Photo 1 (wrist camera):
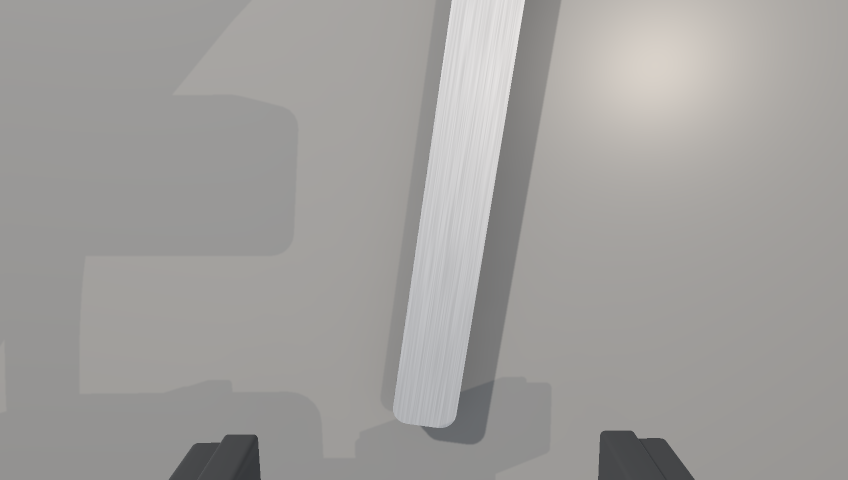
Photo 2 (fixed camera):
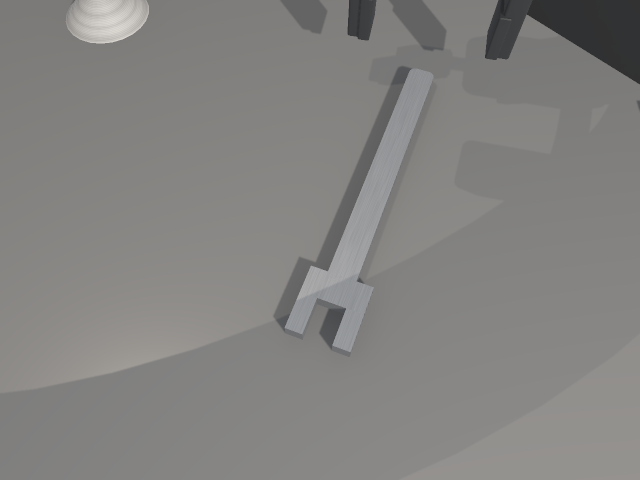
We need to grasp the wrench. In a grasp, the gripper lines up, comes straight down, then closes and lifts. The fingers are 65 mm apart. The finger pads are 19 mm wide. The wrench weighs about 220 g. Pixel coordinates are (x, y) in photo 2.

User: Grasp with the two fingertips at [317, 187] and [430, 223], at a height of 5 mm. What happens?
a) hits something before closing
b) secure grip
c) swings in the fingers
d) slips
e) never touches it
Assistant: b
